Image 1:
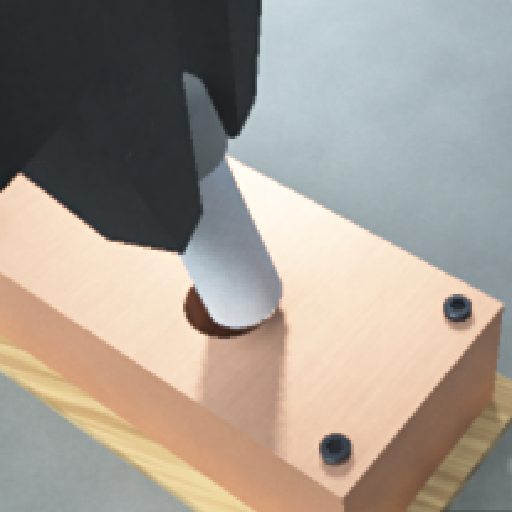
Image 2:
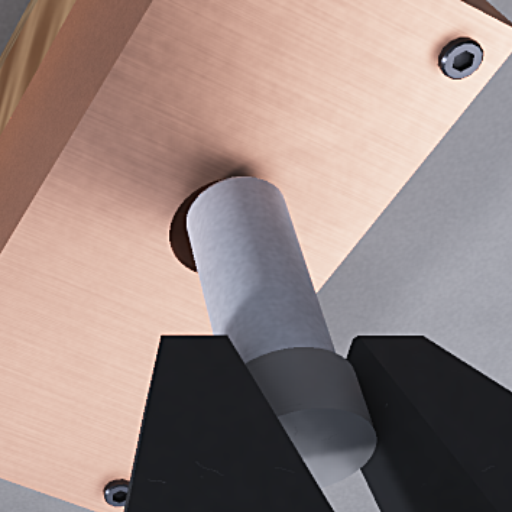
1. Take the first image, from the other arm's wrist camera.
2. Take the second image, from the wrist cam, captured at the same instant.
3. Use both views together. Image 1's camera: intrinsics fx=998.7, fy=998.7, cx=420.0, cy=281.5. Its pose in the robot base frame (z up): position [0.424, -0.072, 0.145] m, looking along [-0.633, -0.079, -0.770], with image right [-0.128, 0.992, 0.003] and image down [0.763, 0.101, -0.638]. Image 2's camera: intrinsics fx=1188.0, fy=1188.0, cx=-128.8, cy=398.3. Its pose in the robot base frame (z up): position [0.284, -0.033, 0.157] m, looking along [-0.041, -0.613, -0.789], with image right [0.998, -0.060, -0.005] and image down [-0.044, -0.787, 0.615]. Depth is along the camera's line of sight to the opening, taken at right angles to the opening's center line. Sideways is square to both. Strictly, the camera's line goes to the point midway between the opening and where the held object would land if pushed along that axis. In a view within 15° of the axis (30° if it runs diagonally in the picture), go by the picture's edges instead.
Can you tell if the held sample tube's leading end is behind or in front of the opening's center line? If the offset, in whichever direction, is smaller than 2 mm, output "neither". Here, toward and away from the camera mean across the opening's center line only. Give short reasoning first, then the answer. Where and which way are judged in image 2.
Image 2: tip at [234, 210], opening at [225, 228]
Image 1: tip at [248, 300], opening at [229, 301]
Let g be the gap along the axis, d the offset away from image 2's camera, and s the offset to the right in image 2
s ≈ 1.9 mm
In image 2 it looks -1.7 mm out along the axis: 0.55 g + 0.83 d - 0.01 s = -1.7
In image 1 it looks -0.5 mm out along the axis: 0.64 g - 0.04 d - 0.77 s = -0.5
Solving: g = 1.3 mm, d = -2.9 mm
Final answer: in front

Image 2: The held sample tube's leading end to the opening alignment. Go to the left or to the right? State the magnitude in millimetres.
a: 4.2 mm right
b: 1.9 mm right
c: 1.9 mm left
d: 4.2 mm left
c

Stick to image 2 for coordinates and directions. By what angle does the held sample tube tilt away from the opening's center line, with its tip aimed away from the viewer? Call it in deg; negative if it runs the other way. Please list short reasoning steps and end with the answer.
Tip at [234, 210]
30 mm back along its center line: [283, 380]
If it were straight, that would be at [296, 340]
The difference has a component of 34.8 px away from the viewer
At about 6.72 px/mm, that's 34.8 / 6.72 = 5.2 mm
Its back end leans asin(5.2 / 30) = 10° that way, so its tip points toward the viewer
Final answer: -10
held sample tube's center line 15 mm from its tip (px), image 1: [216, 237]
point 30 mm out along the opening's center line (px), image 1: [199, 170]
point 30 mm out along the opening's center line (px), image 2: [285, 358]
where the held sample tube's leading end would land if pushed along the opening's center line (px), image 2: [231, 205]
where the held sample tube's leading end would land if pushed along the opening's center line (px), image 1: [249, 305]

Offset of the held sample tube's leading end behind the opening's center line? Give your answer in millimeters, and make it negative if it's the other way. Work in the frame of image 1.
-1.7

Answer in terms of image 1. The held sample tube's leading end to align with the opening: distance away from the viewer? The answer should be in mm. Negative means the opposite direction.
1.7

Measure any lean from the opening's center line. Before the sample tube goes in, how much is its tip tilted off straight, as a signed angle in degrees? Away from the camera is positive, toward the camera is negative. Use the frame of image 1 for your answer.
-5°
